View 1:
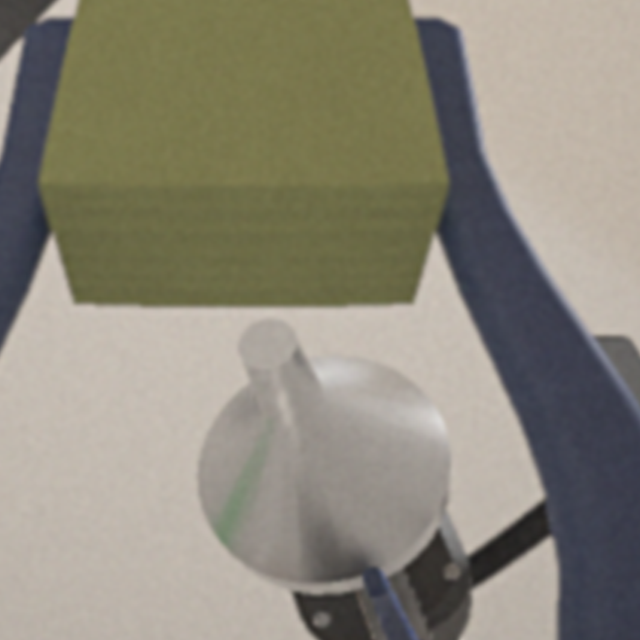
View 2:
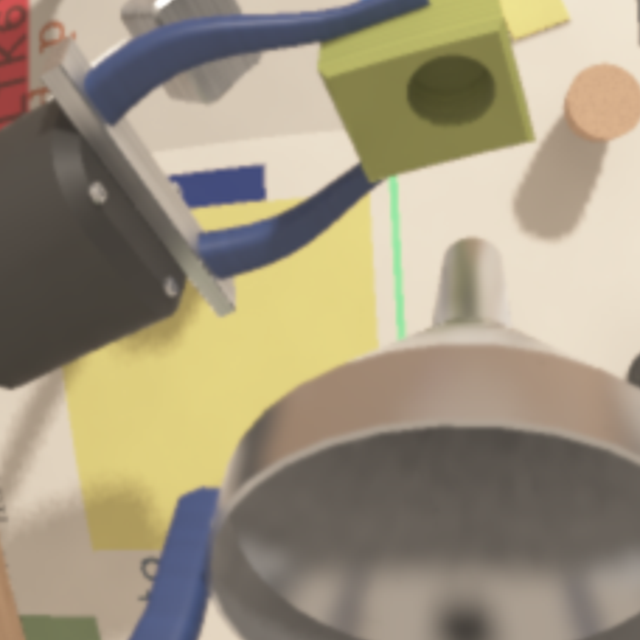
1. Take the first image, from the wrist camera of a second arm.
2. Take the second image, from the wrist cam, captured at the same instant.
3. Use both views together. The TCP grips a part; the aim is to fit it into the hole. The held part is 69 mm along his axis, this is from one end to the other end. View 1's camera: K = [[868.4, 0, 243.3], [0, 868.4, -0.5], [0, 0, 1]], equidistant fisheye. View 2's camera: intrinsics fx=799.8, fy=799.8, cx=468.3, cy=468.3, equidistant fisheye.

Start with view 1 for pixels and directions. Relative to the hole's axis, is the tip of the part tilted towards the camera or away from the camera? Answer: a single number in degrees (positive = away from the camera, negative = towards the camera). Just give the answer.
1

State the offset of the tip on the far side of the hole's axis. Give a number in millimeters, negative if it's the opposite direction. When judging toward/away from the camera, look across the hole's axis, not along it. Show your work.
View 1: tip at (267, 343), hole at (268, 132)
View 2: tip at (472, 262), hole at (451, 92)
Let g be the gap along the axis, d the offset away from view 1's camera, and s the offset to the right in view 1
s ≈ 0.9 mm
In view 1 it looks 37.3 mm out along the axis: 0.67 g - 0.74 d = 37.3
In view 2 it looks 0.1 mm across the axis (right is positive): 0.98 d - 0.21 s = 0.1
Solving: g = 56.0 mm, d = 0.3 mm
So: 0.3

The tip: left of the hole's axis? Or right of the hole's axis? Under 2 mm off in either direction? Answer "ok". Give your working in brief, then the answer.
Tip at (267, 343), hole at (268, 132)
Gap along the axis ≈ 56.2 mm
Pushed straight in, it lands at (276, 130)
Its miss has a component of 7.6 px right
Scale that way ≈ 8.04 px/mm
Offset = 7.6 / 8.04 = 0.9 mm
So: ok

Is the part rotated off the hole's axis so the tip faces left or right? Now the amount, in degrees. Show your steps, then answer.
Tip at (267, 343)
50 mm back along its center line: (314, 449)
If it were straight, that would be at (262, 445)
The difference has a component of 52.4 px right
At about 4.54 px/mm, that's 52.4 / 4.54 = 11.5 mm
Its tail end leans asin(11.5 / 50) = 13° that way, so its tip points left
So: Left, 13 degrees

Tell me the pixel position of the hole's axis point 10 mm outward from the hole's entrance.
(267, 182)

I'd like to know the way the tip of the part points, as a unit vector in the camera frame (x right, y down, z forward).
[-0.23, -0.77, -0.59]

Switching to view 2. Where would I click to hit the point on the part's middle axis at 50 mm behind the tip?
(469, 479)

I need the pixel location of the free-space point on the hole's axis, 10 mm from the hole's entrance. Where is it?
(454, 116)

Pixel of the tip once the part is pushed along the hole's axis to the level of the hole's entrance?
(451, 88)
